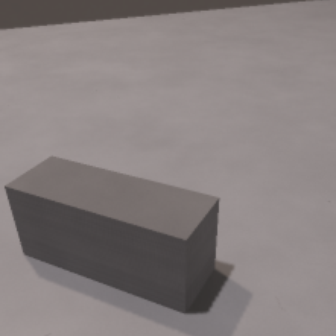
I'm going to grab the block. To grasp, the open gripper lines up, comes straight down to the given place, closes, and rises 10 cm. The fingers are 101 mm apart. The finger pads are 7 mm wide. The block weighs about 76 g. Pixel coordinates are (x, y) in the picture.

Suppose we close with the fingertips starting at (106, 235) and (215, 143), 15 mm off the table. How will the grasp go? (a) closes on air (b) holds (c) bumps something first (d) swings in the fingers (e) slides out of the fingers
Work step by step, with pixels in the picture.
Way in: a finger hits the block at (91, 195).
Answer: c
